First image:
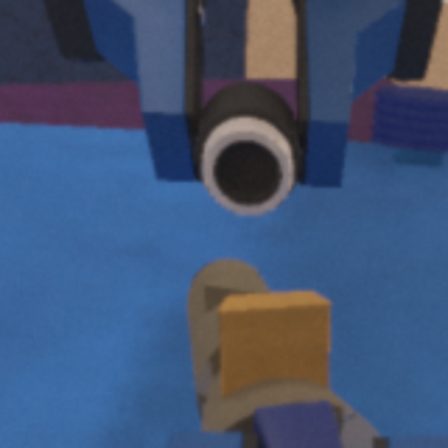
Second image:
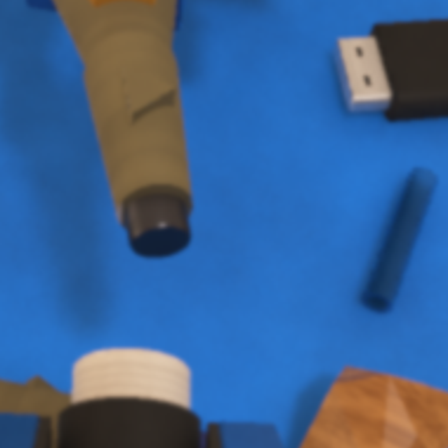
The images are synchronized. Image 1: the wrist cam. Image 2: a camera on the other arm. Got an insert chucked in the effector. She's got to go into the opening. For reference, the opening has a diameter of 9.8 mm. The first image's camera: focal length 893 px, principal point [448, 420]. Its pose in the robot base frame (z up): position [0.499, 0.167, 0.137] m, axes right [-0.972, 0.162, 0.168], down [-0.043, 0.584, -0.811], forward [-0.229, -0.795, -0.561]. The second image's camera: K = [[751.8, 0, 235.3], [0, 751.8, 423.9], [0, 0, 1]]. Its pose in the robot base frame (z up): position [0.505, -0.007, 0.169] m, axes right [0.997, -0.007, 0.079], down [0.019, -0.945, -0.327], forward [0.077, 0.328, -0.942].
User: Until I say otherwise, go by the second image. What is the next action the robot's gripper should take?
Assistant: Swing the insert's tail end 10.5° right, pivoting on its tip. Shift the insert 3.1 mm left and 9.1 mm closer to the camera. Then push it straight in.
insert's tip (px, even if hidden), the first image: [222, 288]
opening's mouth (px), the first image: [247, 173]
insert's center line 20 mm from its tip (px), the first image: [247, 358]
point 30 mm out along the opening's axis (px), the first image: [244, 248]
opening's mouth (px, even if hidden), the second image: [132, 369]
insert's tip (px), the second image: [160, 243]
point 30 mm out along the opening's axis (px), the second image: [140, 156]
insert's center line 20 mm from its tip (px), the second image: [139, 124]
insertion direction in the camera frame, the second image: [0.00, 0.96, -0.29]
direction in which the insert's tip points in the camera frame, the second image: [0.18, 0.95, -0.26]
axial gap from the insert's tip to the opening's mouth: 22.7 mm
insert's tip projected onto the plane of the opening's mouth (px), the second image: [156, 394]
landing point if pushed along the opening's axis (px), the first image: [228, 228]

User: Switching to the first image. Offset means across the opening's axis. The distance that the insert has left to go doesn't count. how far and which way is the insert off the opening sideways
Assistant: 2.4 mm left
